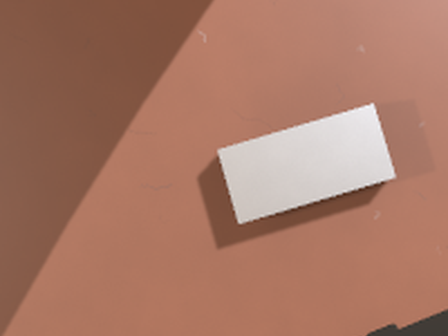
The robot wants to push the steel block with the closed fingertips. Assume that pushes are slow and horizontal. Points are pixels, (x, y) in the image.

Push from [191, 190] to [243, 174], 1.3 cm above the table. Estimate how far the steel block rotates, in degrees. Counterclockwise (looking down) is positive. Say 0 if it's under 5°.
0
